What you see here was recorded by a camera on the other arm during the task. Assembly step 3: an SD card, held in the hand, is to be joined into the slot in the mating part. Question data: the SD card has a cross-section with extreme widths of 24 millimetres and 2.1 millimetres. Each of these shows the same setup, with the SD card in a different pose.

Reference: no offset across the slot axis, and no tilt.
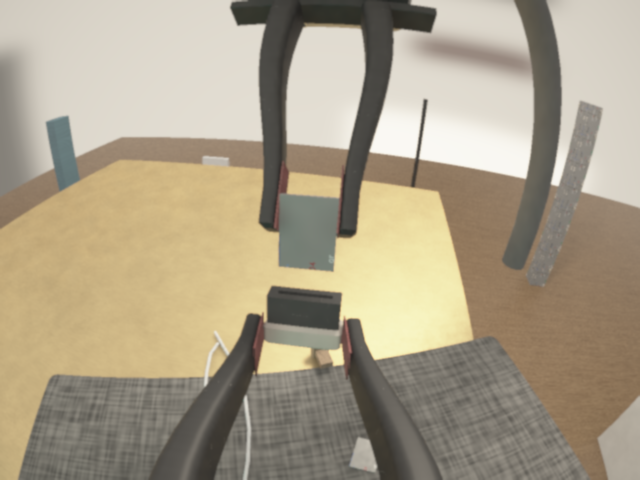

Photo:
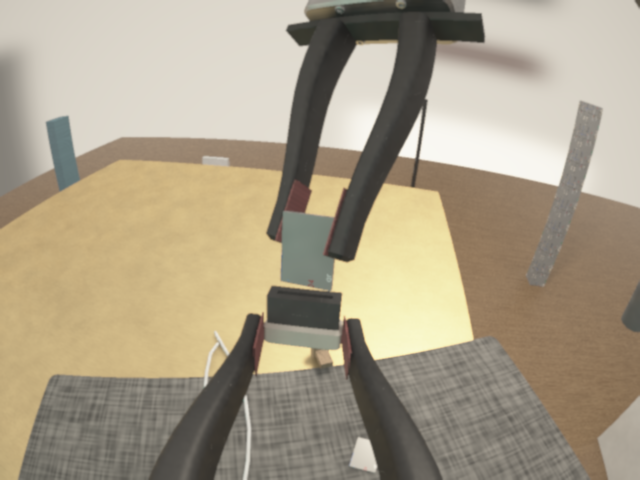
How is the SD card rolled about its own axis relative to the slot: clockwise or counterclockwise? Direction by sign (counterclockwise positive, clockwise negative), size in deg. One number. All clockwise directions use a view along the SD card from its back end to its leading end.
-14
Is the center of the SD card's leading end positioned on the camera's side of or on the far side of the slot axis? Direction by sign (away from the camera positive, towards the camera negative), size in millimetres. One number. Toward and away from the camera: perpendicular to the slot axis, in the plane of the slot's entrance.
0.4
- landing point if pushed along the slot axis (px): [305, 294]
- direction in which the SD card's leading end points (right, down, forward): [-0.07, 0.97, 0.24]

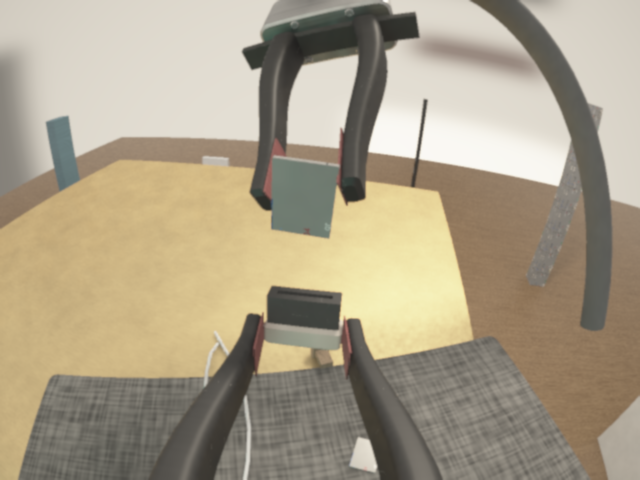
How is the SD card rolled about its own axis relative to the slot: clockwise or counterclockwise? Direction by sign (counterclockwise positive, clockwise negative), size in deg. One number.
-1
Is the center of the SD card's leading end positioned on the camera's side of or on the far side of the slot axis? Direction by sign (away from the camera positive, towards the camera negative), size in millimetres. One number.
-3.3
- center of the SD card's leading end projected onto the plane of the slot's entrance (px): [298, 298]
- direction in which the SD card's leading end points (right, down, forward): [-0.09, 0.79, 0.61]

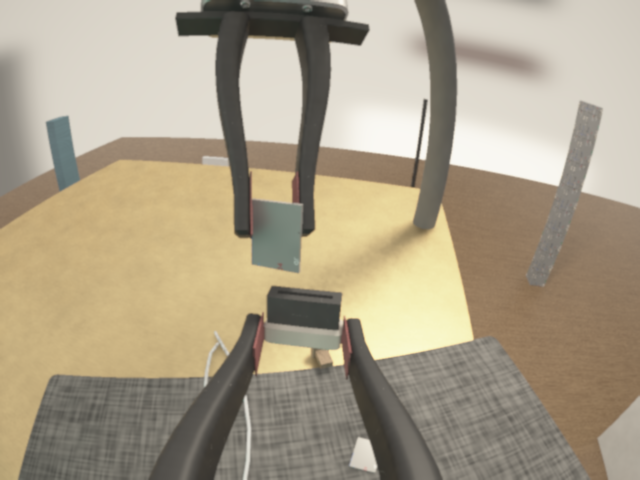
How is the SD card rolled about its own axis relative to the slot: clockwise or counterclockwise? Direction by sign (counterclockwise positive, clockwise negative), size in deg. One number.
-11
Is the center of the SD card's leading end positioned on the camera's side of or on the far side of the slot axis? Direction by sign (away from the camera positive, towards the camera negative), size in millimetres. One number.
11.8
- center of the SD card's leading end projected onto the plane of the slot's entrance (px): [275, 282]
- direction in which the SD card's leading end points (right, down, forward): [-0.06, 0.94, 0.33]

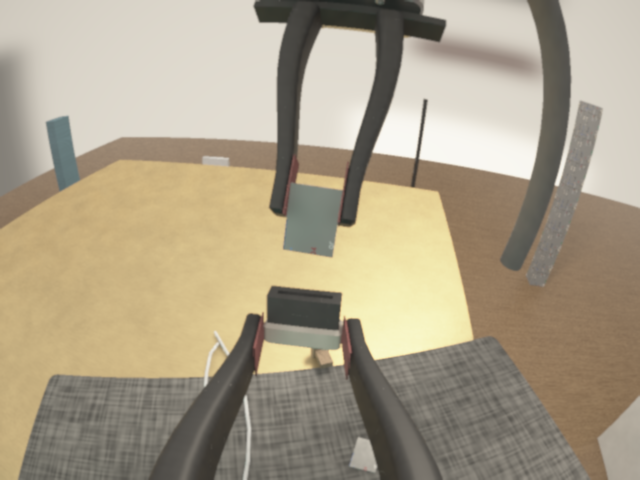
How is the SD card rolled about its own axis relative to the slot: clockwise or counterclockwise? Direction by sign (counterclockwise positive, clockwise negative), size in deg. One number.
-2
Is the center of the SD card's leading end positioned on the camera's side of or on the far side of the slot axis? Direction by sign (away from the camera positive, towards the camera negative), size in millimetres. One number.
16.2
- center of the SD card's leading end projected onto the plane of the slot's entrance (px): [306, 278]
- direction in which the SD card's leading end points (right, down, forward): [-0.14, 0.96, 0.23]

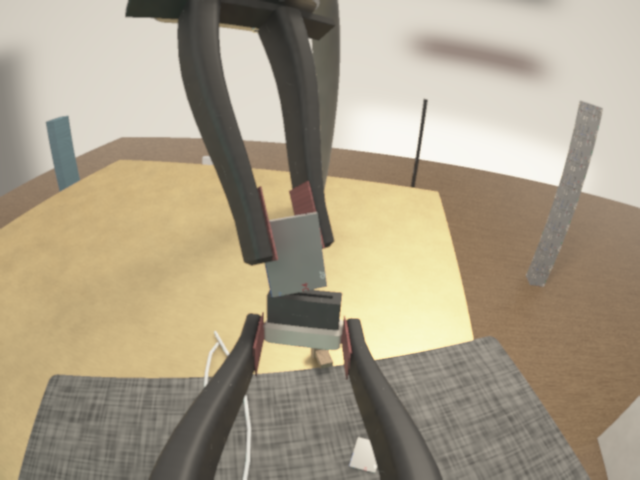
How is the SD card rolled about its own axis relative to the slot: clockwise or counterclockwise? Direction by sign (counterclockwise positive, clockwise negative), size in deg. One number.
17
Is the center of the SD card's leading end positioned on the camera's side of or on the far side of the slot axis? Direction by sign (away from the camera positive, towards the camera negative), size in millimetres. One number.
-7.4
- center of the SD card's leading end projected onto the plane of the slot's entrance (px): [298, 302]
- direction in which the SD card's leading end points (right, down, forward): [0.13, 0.95, 0.29]

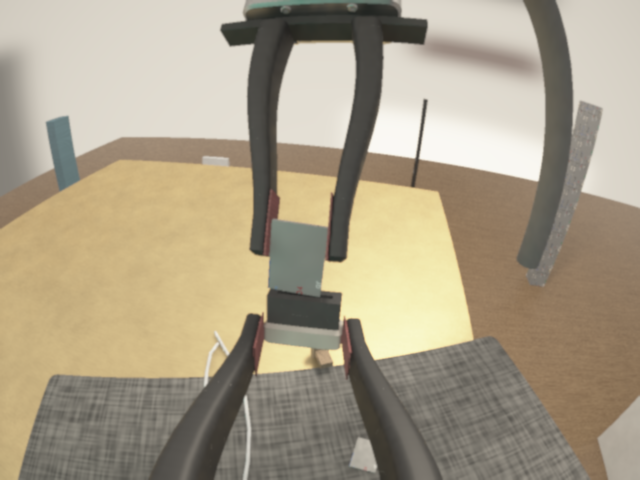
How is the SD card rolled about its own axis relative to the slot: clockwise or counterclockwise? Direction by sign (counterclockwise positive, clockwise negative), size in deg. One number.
-3
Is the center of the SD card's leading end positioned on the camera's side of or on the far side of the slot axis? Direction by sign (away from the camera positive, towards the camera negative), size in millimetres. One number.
0.9
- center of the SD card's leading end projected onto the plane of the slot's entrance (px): [293, 293]
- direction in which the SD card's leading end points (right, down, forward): [-0.11, 0.94, 0.31]

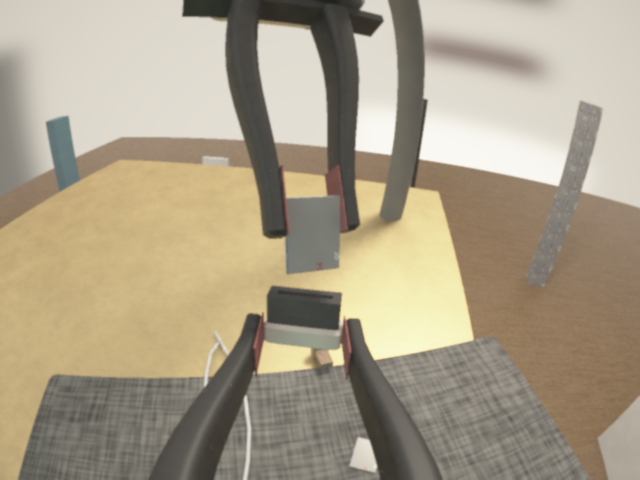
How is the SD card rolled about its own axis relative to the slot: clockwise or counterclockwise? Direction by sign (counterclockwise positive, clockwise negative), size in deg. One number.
27
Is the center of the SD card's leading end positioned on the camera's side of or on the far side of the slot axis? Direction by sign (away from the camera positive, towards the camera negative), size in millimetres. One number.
-0.3
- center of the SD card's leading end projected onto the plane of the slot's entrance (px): [311, 295]
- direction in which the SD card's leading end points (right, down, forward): [0.01, 0.98, 0.21]
